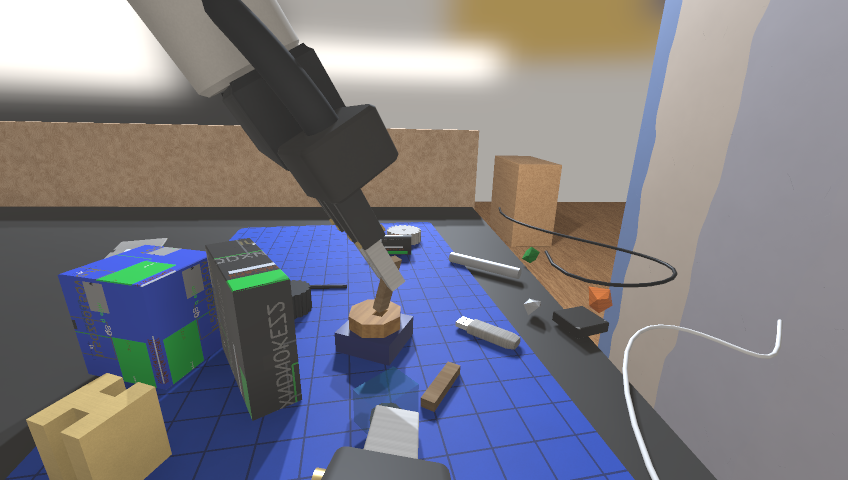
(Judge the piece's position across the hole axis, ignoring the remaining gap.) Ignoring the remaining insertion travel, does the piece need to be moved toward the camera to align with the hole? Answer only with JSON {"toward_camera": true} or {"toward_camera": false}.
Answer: {"toward_camera": false}
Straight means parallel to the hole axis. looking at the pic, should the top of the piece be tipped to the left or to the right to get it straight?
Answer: left
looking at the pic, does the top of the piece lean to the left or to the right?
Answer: right
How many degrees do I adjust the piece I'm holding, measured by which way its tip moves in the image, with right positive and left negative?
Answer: 14°
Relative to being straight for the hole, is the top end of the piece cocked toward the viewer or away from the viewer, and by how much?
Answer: Toward the viewer, 7°
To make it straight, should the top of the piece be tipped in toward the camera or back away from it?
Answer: It should be tipped 7 degrees back away from the camera.
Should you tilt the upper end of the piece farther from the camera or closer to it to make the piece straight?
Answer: farther
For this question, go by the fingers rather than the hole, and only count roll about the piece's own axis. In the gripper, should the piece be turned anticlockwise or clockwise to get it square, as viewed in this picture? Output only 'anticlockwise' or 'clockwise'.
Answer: clockwise
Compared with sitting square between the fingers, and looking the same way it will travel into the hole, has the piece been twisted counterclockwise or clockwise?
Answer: counterclockwise
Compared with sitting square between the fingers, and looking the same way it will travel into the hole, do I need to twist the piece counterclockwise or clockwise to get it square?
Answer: clockwise
